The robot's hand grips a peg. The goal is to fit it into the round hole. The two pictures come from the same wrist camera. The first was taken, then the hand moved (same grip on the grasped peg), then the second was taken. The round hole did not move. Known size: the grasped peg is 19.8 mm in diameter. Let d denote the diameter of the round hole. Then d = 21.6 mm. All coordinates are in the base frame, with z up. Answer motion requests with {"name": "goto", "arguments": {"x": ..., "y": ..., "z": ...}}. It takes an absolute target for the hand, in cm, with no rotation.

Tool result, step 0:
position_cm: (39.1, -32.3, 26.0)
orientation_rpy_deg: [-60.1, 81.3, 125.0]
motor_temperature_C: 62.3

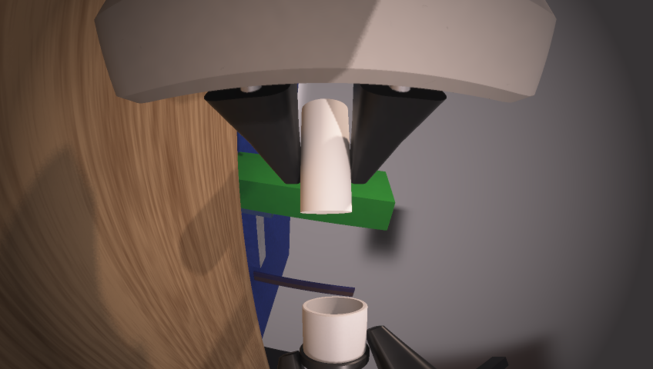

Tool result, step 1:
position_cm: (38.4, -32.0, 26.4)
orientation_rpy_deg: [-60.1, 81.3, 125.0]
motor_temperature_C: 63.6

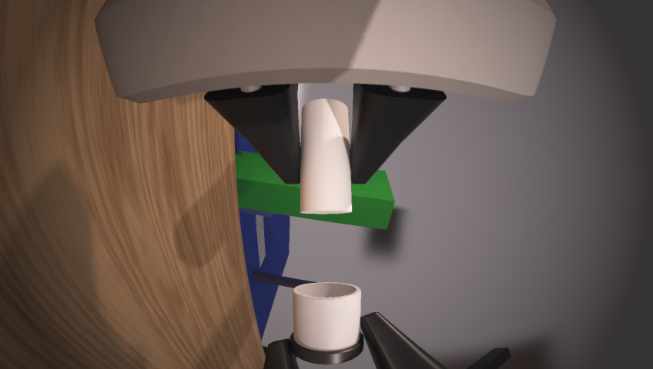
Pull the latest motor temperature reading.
63.6 C
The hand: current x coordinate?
38.4 cm
